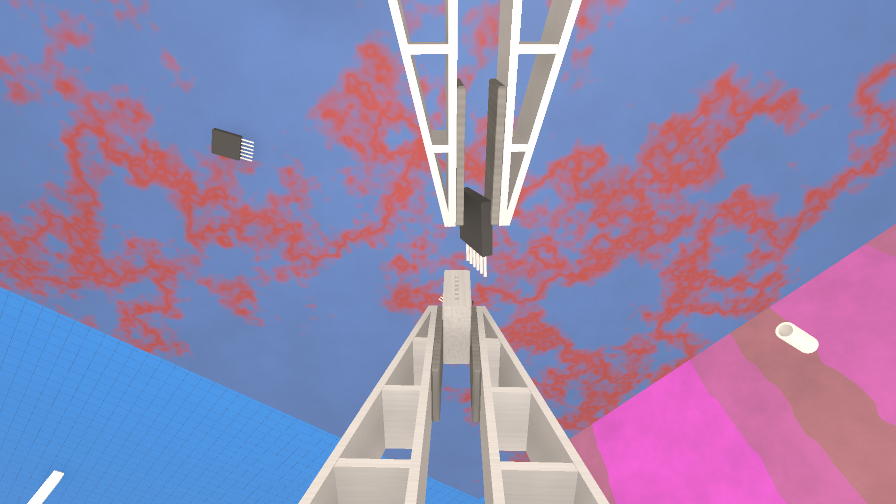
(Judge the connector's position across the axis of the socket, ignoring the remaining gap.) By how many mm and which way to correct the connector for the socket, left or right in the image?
6 mm left
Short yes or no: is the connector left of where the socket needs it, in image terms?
No
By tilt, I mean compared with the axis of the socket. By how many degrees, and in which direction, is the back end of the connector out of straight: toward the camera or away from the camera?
3°, away from the camera
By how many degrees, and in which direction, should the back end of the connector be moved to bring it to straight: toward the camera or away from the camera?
3°, toward the camera
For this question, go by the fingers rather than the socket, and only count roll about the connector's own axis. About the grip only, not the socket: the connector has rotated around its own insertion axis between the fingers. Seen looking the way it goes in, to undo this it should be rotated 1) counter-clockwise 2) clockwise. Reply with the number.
2
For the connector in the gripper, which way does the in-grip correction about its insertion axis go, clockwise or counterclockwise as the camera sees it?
clockwise
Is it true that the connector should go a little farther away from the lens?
No
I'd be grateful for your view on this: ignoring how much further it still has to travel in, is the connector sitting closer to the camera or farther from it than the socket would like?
farther
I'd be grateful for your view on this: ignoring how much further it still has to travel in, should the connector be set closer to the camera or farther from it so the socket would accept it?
closer
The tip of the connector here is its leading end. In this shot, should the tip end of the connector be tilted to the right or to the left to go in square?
It should be tilted to the left.
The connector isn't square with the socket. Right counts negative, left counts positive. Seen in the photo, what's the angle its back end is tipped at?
3°
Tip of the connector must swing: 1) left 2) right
1
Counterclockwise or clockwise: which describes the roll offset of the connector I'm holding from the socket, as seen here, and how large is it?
Counterclockwise, 24°.
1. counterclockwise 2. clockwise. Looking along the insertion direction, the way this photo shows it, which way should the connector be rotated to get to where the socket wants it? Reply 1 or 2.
2
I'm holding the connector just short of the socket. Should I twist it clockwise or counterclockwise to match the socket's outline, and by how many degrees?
Clockwise, 24 degrees.
